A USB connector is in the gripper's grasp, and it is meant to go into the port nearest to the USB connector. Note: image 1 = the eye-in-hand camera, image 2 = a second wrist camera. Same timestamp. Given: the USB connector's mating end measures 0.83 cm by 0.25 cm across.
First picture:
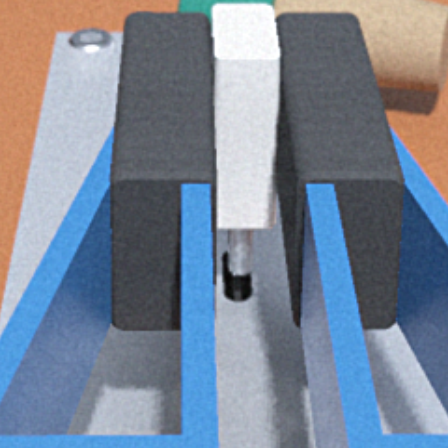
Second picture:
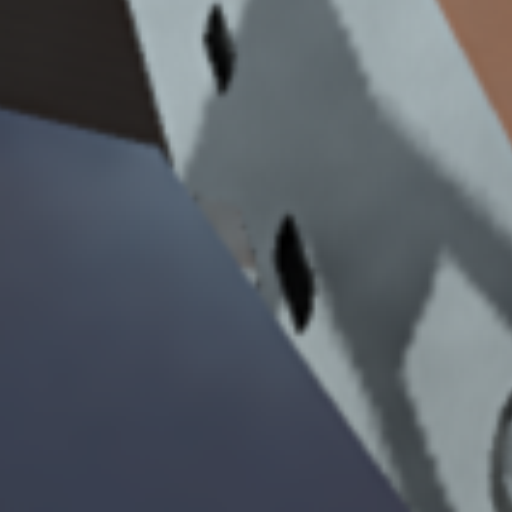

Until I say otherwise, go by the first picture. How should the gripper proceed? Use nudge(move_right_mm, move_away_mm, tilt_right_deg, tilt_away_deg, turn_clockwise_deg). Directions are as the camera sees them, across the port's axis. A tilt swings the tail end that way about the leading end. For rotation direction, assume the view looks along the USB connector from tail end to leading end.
nudge(-0.2, 0.0, 0, 0, 0)
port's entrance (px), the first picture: (236, 274)
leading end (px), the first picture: (239, 251)
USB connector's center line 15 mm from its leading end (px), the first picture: (242, 129)
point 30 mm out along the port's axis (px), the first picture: (242, 26)
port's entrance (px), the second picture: (293, 272)
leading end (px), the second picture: (243, 256)
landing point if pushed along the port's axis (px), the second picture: (295, 269)
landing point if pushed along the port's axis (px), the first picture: (238, 274)
